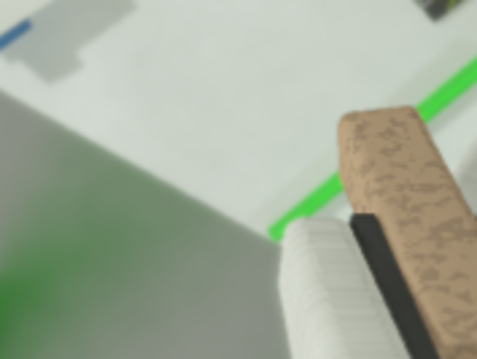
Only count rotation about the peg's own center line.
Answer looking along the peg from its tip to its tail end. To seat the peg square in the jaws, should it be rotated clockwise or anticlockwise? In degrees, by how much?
8° anticlockwise
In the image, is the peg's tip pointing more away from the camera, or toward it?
Away
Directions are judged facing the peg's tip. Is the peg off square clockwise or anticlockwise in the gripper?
Clockwise
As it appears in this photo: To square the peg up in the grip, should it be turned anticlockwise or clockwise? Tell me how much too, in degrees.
8° clockwise
